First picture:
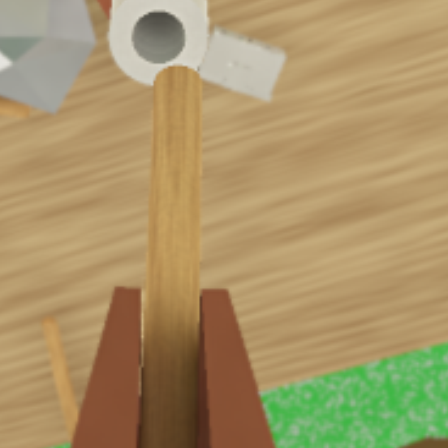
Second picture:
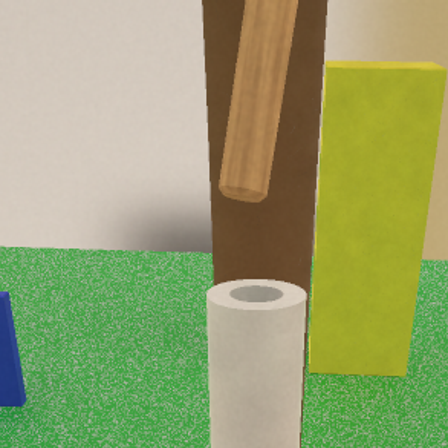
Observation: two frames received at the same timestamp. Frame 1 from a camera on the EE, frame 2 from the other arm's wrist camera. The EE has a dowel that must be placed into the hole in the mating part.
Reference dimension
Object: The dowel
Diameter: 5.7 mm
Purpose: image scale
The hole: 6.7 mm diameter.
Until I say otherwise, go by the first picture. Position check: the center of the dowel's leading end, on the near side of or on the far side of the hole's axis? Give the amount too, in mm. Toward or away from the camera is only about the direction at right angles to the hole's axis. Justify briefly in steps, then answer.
The first picture: tip at (178, 79), hole at (158, 37)
The second picture: tip at (241, 198), hole at (256, 293)
Let g be the gap along the axis, d the offset away from the first picture's camera, and s the offset to the right in the first picture
s ≈ 2.3 mm
In the first picture it looks 4.6 mm out along the axis: 0.36 g + 0.93 d - 0.02 s = 4.6
In the second picture it looks 10.6 mm out along the axis: 0.96 g + 0.27 d + 0.11 s = 10.6
Solving: g = 10.5 mm, d = 0.9 mm
Answer: 0.9 mm to the far side
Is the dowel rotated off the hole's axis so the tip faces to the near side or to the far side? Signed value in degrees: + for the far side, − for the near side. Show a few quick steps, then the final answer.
If it were straight, the dowel would be seen about 23° from end-on
It's seen about 44° from end-on
Its back end leans 44 - 23 = 21° to the far side, so its tip points to the near side
Answer: -21
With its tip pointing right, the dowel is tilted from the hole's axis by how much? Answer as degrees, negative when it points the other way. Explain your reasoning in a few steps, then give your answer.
Tip at (178, 79)
30 mm back along its center line: (172, 287)
If it were straight, that would be at (180, 203)
The difference has a component of 7.6 px left
At about 9.95 px/mm, that's 7.6 / 9.95 = 0.8 mm
Its back end leans asin(0.8 / 30) = 2° that way, so its tip points right
Answer: 2
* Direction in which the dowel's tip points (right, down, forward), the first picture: [0.03, -0.86, 0.51]
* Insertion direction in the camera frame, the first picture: [0.01, -0.61, 0.79]
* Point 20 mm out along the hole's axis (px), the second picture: (258, 107)
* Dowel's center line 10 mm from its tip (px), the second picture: (256, 103)
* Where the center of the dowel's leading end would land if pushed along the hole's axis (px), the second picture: (242, 289)
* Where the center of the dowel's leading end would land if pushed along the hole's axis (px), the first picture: (177, 45)
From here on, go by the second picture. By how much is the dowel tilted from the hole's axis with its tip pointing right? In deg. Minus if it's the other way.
-9
